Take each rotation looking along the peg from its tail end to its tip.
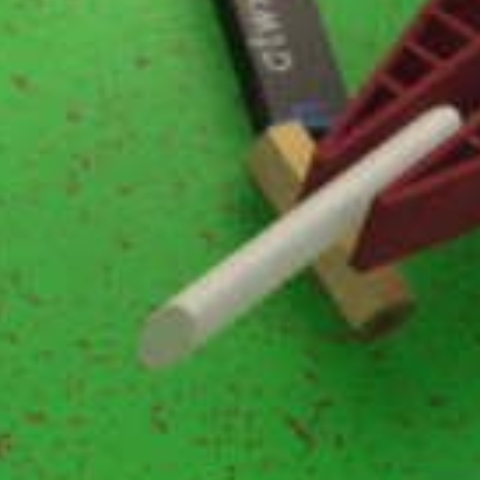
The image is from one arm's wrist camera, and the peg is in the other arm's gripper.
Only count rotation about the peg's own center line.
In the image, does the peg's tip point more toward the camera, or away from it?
Toward

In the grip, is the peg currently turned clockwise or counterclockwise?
Counterclockwise
